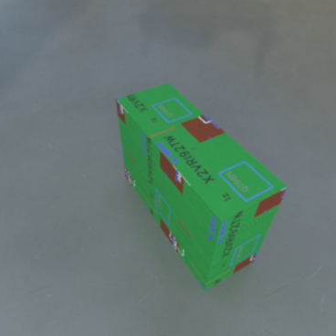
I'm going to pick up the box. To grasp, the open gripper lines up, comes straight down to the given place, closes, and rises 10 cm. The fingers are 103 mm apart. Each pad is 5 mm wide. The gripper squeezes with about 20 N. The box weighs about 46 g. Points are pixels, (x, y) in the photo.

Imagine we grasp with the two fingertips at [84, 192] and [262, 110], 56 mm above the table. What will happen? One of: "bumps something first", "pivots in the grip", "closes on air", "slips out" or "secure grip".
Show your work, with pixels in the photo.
Way in: clear.
The fingers overlap it by 5 mm from their tips.
Width at the pads: 32 mm
Once gripped, the pads press on it head-on.
Weight: about 46 g
Center of mass: [185, 180], 1 mm horizontally from the middle of where it's gripped
The pads can hold that.
Answer: secure grip
